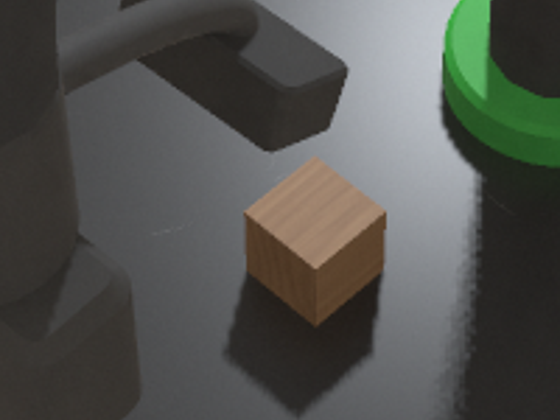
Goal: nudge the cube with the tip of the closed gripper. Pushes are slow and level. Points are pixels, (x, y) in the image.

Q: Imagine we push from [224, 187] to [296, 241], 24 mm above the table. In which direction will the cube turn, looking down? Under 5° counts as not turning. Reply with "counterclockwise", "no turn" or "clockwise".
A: counterclockwise
